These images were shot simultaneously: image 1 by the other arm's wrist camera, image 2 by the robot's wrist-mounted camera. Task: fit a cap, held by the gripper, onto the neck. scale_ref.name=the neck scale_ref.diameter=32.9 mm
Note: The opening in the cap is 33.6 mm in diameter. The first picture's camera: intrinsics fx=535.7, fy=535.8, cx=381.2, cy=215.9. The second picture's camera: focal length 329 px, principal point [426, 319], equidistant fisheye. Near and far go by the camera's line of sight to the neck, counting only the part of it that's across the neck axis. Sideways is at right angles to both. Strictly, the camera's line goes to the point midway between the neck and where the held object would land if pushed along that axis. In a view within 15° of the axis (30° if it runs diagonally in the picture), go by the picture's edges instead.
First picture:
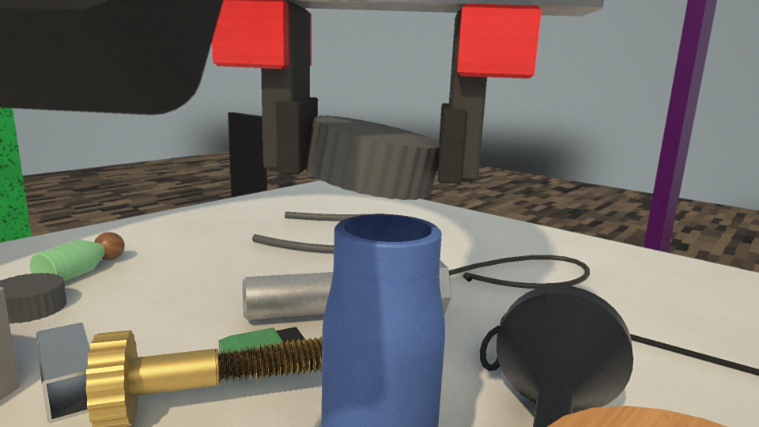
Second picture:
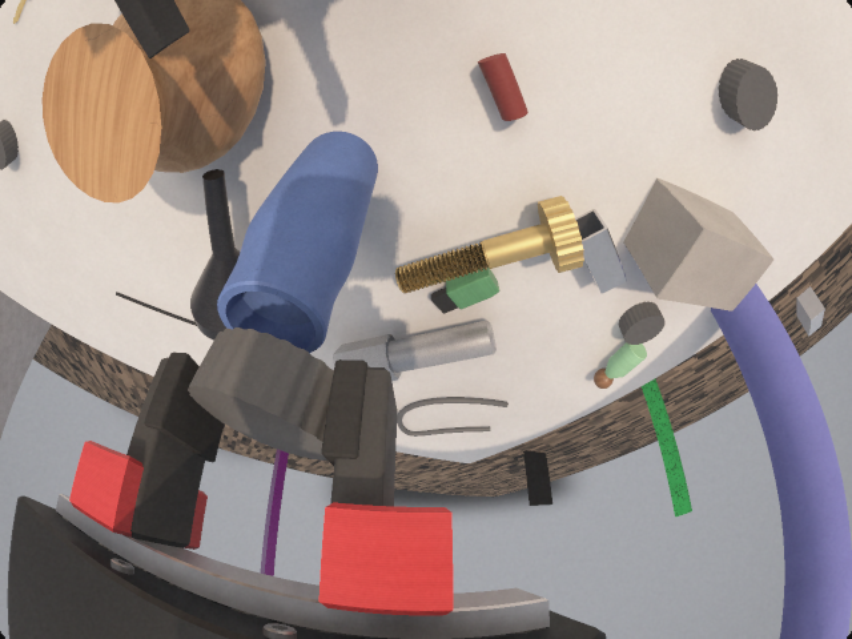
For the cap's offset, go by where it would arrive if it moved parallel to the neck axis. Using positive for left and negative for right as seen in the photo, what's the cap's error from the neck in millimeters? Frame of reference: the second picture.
-7.2 mm
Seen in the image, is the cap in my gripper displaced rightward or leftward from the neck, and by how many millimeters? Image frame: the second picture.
Rightward, 7.2 mm
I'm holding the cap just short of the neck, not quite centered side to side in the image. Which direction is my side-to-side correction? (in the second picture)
Leftward.
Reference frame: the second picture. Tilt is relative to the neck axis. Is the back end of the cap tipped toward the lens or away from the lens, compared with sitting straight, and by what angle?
Away from the lens, 5.5°
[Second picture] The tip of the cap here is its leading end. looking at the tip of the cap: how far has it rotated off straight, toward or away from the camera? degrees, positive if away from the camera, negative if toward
-5.5°
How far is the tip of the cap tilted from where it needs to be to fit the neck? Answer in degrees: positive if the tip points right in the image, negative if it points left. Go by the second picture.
+8.5°
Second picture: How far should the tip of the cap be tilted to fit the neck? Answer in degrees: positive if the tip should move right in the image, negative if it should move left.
-8.5°
